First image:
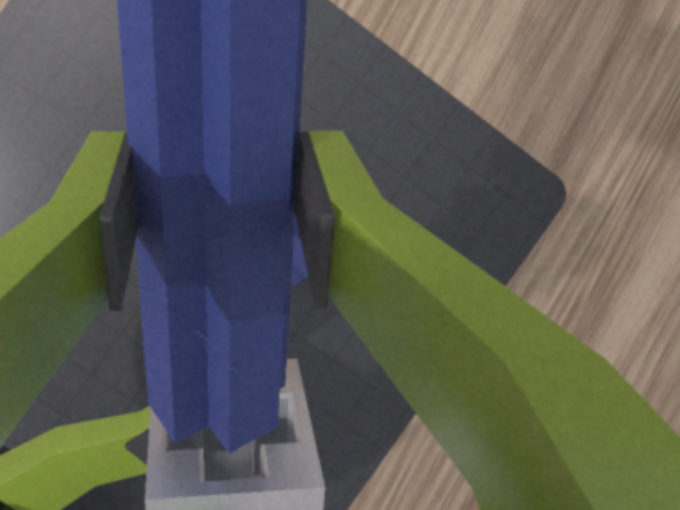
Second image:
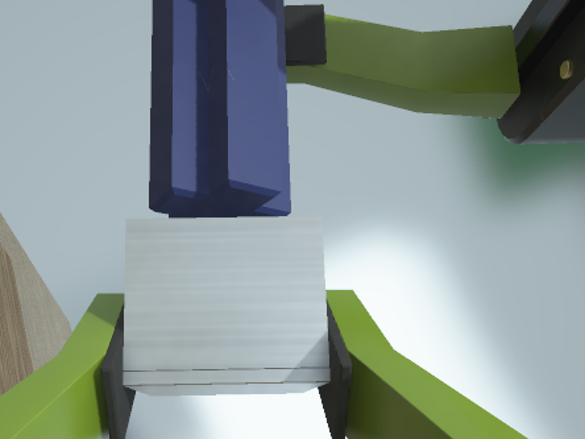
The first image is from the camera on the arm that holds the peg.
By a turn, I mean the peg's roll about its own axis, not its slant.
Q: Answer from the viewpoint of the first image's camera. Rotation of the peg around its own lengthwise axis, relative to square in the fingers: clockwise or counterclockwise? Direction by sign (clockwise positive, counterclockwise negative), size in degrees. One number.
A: -32

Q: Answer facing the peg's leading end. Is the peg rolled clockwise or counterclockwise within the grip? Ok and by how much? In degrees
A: clockwise, 32°

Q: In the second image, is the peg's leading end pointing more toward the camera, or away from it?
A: toward
